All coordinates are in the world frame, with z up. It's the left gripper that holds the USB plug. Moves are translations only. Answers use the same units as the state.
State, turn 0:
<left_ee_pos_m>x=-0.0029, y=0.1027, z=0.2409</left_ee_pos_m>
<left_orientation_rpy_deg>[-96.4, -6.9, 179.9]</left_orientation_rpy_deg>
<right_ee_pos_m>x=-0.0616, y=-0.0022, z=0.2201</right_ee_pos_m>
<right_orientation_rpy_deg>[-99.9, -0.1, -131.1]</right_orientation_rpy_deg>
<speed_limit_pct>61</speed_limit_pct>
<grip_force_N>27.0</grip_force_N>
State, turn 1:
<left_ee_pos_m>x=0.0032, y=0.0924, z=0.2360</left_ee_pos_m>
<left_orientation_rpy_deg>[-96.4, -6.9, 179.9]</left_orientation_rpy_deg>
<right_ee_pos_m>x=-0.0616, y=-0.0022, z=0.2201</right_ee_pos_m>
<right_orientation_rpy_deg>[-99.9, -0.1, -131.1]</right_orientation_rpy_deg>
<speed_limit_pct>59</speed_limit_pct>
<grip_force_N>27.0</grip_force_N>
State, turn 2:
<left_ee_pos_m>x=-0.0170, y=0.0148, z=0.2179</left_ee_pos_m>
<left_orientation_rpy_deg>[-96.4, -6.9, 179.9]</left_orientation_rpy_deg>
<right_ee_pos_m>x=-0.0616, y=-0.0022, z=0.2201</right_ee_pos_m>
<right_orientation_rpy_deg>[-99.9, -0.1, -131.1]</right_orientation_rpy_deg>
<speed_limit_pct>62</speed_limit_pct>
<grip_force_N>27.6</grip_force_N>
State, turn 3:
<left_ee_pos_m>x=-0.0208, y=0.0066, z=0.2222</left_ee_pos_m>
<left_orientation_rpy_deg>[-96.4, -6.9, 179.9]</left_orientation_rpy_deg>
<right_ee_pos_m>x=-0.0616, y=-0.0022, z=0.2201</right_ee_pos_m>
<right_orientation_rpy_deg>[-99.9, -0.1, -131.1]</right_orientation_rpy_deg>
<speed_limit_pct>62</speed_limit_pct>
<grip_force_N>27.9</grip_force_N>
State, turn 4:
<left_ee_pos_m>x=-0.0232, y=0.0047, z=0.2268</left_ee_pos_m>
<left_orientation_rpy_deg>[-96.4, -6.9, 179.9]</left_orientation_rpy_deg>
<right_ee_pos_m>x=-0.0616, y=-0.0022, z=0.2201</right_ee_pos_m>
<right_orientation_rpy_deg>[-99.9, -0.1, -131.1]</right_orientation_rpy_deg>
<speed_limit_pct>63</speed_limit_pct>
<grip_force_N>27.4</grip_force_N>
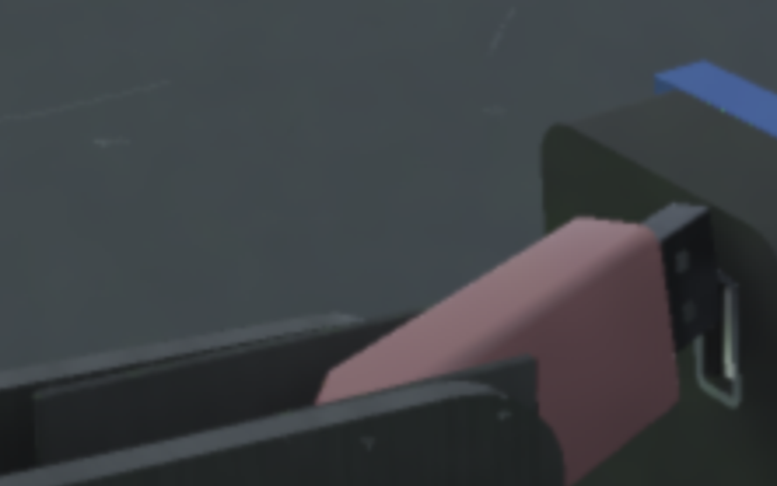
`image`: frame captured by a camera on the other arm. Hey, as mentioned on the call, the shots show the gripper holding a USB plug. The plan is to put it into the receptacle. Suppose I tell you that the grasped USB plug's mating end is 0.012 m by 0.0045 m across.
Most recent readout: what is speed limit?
63%
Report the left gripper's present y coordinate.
0.0047
